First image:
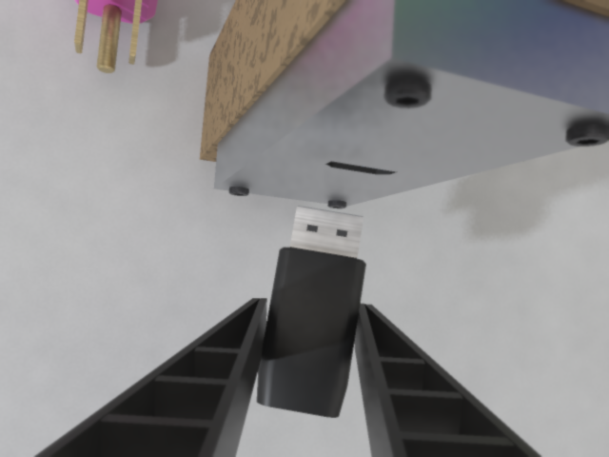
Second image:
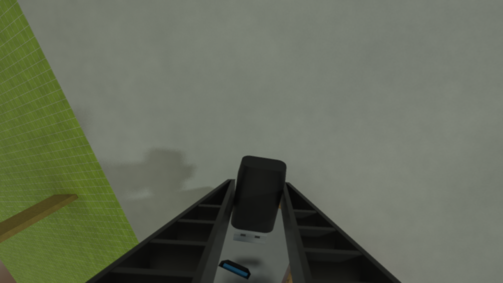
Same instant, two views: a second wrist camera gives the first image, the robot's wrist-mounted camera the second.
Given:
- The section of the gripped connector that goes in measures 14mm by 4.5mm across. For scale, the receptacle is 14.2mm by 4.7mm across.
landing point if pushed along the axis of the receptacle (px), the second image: (248, 250)
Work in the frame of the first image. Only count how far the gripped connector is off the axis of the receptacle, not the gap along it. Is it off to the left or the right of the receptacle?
left
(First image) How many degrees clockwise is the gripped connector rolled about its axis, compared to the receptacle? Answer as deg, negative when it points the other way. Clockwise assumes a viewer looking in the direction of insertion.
-22
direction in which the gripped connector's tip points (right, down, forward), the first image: [0.17, -0.98, 0.14]
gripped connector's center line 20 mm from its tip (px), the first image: (314, 306)
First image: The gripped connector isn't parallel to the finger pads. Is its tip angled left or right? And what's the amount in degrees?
7° right
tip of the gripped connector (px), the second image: (249, 238)
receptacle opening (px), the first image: (359, 168)
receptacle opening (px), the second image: (235, 268)
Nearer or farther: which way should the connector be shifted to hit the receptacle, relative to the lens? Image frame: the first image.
Nearer
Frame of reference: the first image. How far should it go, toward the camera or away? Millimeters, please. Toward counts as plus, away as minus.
+9.2 mm
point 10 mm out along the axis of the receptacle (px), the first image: (356, 219)
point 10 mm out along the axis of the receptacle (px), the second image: (235, 251)
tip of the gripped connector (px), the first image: (330, 212)
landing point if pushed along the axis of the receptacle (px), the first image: (332, 177)
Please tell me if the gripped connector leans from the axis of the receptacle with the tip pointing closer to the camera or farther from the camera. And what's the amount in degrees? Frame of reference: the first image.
2° farther
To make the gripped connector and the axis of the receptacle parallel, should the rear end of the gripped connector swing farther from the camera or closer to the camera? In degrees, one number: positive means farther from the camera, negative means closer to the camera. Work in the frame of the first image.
2
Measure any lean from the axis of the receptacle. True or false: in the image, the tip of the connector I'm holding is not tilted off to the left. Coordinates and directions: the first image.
True
